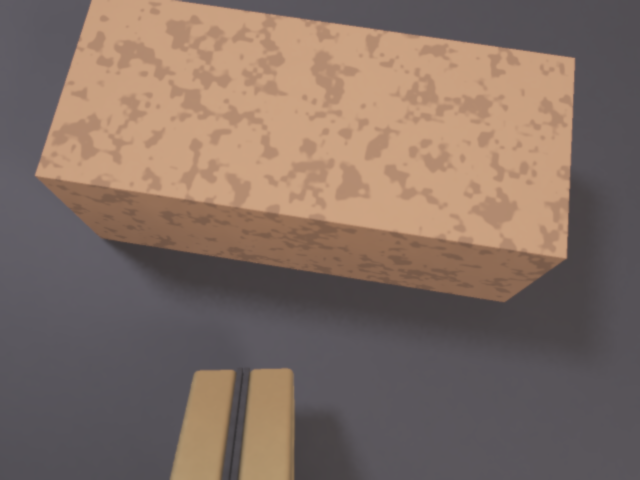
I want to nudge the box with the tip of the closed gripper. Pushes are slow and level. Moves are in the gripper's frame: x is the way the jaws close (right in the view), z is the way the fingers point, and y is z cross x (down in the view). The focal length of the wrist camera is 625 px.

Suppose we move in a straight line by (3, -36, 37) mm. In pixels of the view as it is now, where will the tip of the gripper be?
(268, 94)

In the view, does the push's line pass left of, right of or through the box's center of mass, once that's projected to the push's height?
Left of it

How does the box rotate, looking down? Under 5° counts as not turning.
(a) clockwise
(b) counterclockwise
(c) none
a
